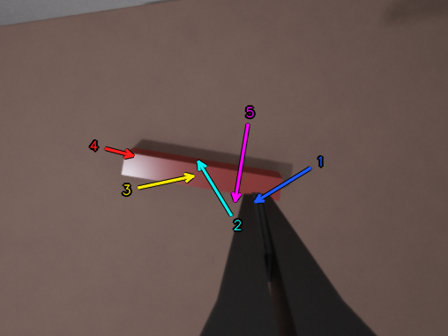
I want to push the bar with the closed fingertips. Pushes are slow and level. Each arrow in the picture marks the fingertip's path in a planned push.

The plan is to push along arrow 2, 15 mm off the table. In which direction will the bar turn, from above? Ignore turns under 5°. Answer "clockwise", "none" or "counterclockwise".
counterclockwise
